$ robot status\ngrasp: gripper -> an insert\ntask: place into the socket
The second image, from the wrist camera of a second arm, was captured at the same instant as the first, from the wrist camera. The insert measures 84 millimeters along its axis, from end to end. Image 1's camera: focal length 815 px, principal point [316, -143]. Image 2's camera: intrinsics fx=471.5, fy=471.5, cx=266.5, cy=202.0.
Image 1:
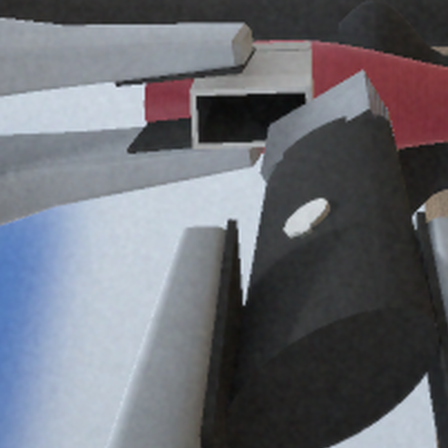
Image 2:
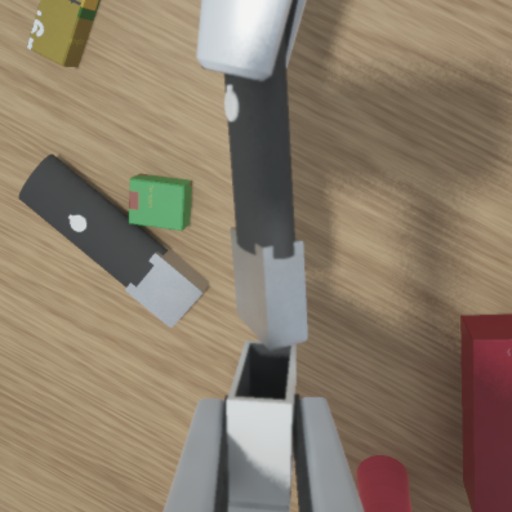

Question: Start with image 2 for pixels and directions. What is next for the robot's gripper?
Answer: Tilt the insert's tail end 4° right, pivoting on its tip. Turn it 29° clockwise, as seen from its tail end. Shift the insert 1.0 mm left and 16.3 mm towards the camera. Then slide it straight in.
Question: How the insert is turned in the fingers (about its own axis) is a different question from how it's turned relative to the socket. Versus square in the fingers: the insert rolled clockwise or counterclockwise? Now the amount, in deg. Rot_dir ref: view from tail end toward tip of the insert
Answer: Counterclockwise, 29°
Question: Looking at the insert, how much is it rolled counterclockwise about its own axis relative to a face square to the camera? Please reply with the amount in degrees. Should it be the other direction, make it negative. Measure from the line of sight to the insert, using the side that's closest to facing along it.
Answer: 22
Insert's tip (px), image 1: [328, 116]
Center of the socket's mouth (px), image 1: [251, 118]
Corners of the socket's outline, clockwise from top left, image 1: [195, 95], [305, 91], [307, 140], [198, 144]
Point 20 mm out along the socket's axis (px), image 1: [244, 161]
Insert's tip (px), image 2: [270, 328]
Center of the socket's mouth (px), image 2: [265, 368]
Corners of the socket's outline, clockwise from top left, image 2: [249, 343], [291, 345], [285, 400], [234, 396]
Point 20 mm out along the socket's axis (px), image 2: [266, 284]
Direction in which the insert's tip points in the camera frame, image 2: [0.06, 0.98, 0.19]
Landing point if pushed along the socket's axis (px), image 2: [270, 335]
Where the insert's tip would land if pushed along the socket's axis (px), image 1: [328, 112]
